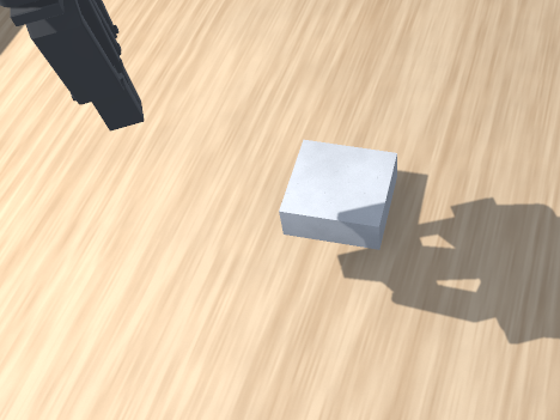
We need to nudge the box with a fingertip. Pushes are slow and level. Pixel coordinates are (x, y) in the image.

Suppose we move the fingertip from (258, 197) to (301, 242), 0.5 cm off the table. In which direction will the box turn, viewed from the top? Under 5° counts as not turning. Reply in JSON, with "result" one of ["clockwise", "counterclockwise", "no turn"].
{"result": "counterclockwise"}
